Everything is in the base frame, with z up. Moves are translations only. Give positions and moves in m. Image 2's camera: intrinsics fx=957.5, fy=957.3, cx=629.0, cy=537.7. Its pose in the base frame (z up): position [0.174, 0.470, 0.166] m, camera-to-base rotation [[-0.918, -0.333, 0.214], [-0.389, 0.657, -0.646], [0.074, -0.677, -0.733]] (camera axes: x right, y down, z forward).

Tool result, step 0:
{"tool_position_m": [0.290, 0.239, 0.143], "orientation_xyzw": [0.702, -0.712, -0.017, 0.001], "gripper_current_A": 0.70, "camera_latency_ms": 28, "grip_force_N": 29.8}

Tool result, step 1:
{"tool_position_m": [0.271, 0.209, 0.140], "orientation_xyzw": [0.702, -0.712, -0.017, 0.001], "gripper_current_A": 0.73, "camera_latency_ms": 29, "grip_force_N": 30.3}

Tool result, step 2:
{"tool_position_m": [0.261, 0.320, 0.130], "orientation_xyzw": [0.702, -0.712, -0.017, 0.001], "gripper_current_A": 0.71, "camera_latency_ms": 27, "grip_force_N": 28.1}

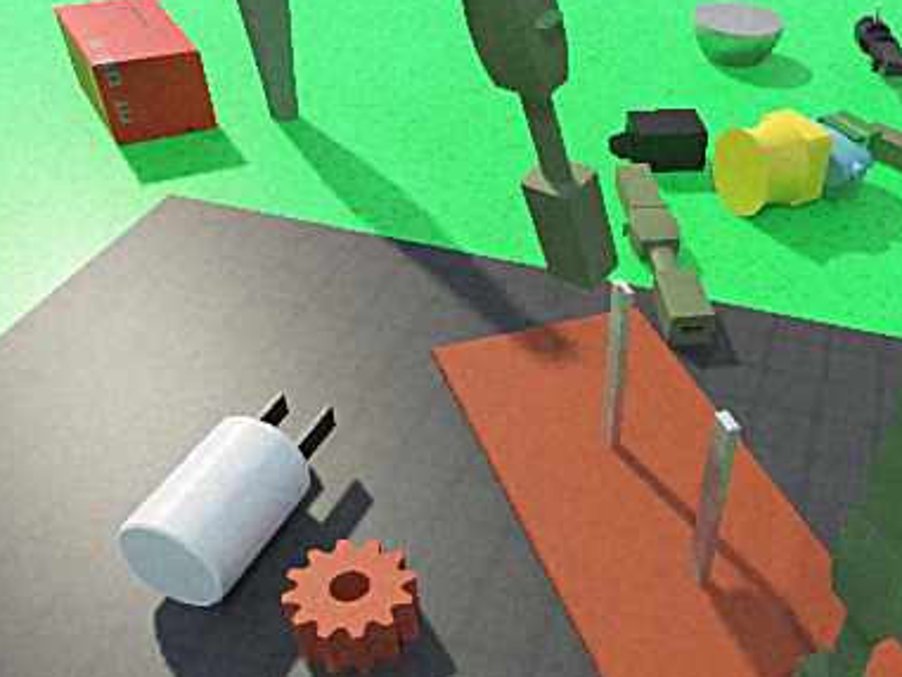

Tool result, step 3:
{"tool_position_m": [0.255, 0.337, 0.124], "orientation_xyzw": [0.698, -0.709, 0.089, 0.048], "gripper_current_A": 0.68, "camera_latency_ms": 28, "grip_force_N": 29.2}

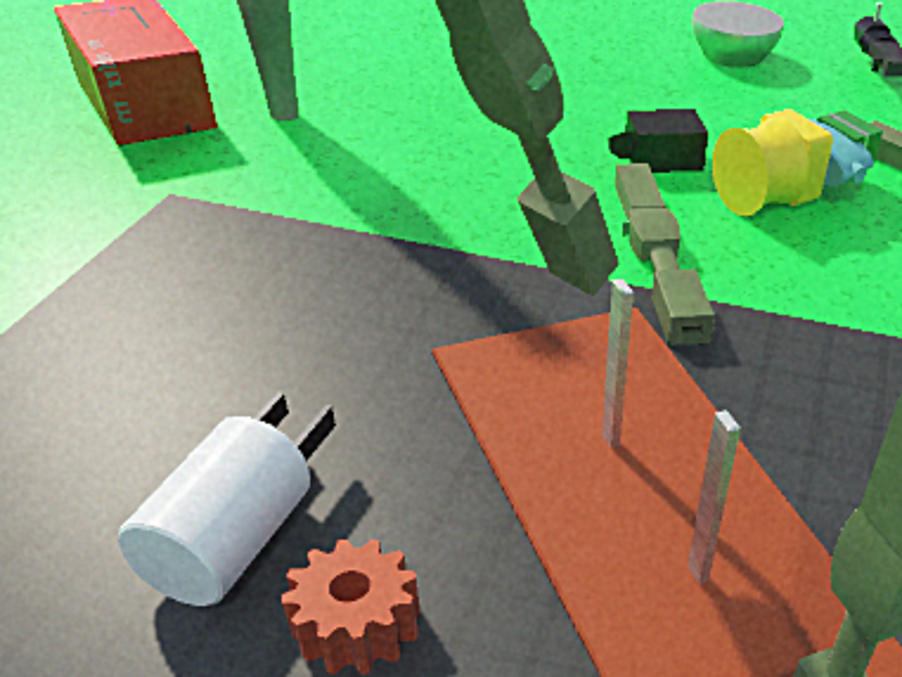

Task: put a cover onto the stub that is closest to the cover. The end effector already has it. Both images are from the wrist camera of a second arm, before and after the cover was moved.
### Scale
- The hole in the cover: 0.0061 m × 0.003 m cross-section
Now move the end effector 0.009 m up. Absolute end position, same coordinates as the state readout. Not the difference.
[0.255, 0.337, 0.133]
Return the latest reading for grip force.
29.2 N
